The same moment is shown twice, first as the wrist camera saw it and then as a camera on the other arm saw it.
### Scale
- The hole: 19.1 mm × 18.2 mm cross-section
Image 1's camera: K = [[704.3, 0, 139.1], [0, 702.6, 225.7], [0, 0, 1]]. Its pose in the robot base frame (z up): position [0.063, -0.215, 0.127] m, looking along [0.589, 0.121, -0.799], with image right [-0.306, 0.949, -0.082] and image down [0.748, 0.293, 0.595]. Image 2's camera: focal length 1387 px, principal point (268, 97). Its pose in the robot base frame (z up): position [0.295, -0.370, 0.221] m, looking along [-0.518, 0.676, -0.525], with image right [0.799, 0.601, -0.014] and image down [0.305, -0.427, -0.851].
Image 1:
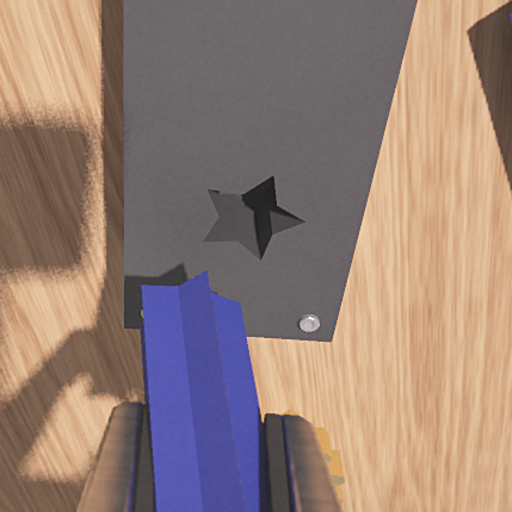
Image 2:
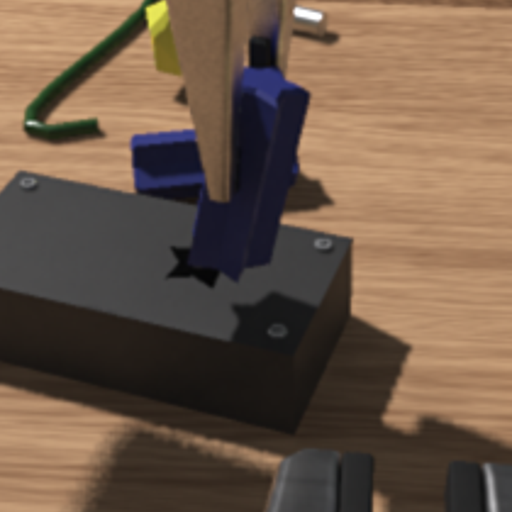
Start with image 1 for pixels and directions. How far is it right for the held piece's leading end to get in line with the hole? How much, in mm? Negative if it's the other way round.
+12

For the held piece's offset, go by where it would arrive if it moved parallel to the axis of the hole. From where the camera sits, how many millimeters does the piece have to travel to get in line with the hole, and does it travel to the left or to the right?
12 mm, to the right

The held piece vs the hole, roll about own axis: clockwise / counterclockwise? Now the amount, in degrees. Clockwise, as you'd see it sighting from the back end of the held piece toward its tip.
1° clockwise

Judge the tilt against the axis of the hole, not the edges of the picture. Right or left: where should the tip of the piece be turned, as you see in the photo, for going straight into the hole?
right

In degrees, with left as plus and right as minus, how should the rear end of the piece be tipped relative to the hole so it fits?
+7°

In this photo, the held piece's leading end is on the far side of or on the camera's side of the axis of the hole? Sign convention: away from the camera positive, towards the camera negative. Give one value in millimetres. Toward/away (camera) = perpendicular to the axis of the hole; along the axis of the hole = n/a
+9

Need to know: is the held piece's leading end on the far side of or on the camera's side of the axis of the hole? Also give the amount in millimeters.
9 mm to the far side

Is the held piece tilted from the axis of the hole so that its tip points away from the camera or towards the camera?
towards

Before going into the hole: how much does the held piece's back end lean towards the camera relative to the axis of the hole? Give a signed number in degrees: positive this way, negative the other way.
-11

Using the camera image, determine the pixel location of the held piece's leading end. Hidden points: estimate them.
(184, 299)

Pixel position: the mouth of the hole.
(249, 218)

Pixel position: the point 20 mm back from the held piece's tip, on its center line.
(196, 401)

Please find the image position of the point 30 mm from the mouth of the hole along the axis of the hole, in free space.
(258, 338)

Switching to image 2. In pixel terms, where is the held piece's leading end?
(225, 259)

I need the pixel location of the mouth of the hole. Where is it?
(202, 262)

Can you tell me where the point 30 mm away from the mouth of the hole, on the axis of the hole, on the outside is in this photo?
(196, 153)

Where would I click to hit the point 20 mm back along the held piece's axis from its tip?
(242, 181)

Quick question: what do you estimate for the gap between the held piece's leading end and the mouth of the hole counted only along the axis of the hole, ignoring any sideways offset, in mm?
12

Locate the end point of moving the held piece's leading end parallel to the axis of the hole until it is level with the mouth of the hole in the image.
(226, 301)

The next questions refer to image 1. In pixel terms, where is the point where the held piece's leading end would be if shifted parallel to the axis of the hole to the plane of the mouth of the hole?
(186, 258)

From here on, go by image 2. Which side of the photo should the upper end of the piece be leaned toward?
The left.

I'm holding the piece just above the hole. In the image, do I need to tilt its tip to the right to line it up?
Yes

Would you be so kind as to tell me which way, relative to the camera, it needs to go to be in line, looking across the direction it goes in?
Away from the camera

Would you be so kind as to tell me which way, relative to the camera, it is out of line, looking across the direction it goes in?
Toward the camera
